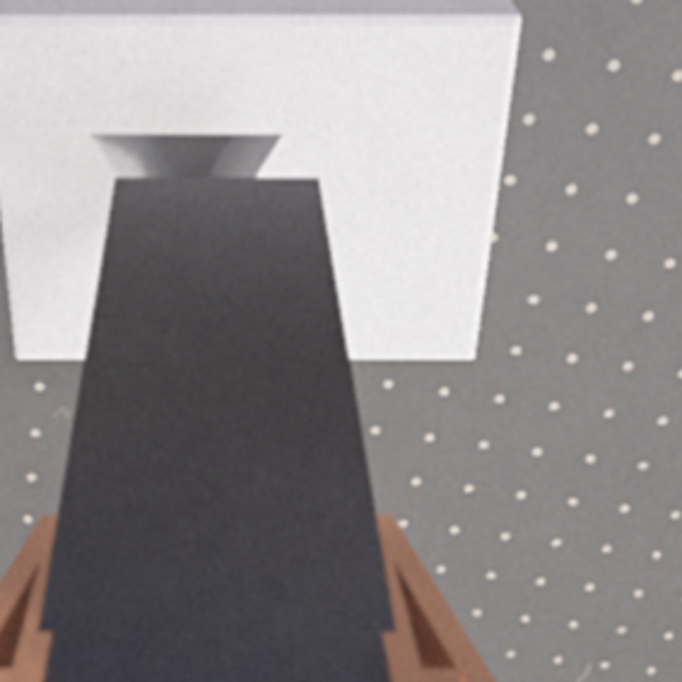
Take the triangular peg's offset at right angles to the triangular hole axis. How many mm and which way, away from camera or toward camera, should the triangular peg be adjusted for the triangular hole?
2.6 mm away from the camera.
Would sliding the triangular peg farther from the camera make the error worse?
No
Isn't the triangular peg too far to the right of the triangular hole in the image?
Yes
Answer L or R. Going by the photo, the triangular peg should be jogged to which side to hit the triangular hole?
L
